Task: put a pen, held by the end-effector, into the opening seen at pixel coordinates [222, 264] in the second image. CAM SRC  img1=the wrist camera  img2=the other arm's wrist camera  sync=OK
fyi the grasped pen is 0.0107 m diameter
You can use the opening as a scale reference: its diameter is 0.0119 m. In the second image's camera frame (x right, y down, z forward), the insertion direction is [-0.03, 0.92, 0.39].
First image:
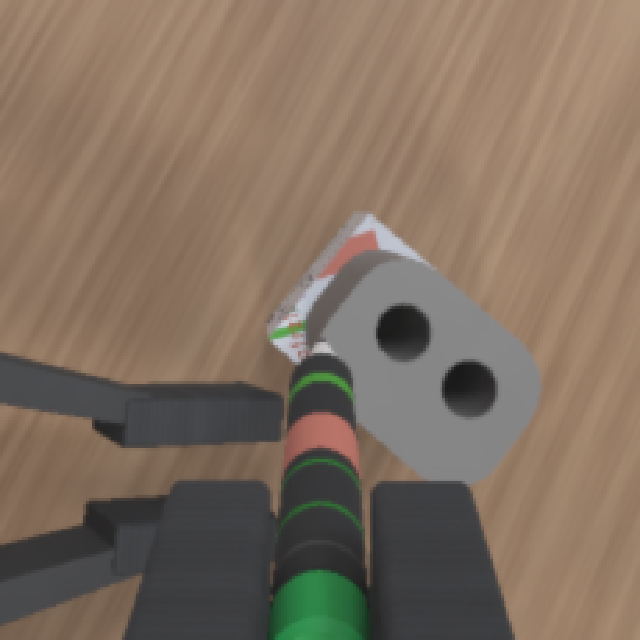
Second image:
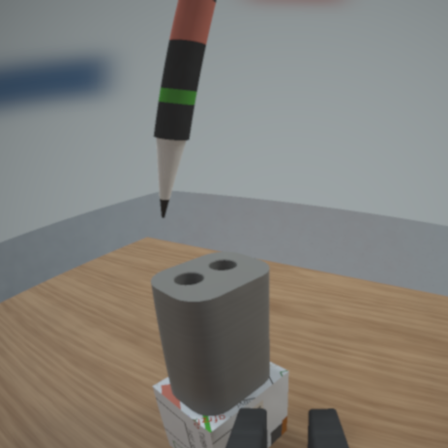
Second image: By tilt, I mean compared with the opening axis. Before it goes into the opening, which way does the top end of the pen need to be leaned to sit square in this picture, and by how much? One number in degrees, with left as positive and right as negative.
9°
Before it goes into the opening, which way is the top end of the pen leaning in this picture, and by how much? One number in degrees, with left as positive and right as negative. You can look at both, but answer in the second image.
-9°
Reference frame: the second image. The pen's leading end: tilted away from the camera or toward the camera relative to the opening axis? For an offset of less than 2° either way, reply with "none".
away
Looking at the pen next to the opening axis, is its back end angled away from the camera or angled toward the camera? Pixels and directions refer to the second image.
toward
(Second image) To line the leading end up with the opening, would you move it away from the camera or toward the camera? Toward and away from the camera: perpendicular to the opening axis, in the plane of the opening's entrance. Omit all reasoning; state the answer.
away
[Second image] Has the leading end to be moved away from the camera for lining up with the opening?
yes
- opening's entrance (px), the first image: (469, 389)
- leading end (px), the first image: (322, 340)
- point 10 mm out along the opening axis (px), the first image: (478, 396)
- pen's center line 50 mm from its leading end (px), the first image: (321, 441)
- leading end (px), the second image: (163, 217)
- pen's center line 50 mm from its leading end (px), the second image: (185, 52)
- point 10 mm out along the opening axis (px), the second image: (221, 242)
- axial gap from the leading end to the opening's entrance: 29.5 mm
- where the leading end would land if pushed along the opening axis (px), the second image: (172, 301)
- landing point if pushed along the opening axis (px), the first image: (313, 325)
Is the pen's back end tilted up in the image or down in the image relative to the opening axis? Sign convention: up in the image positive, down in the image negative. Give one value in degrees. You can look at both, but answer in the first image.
-10
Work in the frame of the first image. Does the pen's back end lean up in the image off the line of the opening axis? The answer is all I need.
no
